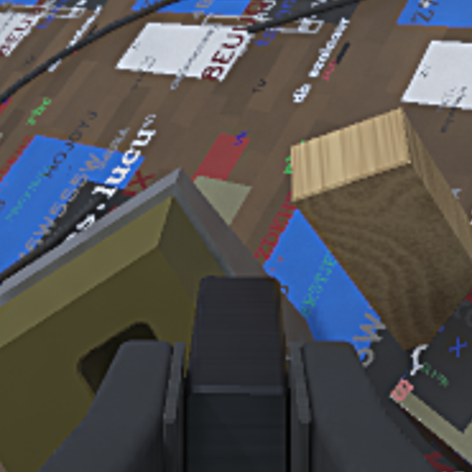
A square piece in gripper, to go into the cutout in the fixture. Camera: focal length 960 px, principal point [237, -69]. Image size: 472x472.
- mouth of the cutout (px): [131, 377]
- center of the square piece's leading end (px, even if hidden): [239, 315]
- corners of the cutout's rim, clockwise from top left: [74, 364], [143, 319], [189, 390], [119, 435]
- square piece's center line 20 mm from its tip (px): [238, 363]
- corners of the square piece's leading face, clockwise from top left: [203, 278], [276, 279], [276, 352], [203, 352]
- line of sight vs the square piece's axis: 21 deg
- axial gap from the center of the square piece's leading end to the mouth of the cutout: 19.6 mm
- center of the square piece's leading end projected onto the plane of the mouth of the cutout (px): [240, 278]
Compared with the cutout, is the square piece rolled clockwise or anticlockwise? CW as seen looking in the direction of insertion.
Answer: clockwise
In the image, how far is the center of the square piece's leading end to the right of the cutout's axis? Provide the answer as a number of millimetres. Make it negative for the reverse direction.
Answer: 18.4
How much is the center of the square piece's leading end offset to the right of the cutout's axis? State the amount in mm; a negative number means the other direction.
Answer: 18.4
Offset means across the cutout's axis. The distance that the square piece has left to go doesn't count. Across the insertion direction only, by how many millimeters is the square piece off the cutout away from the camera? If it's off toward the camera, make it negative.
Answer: -23.0 mm
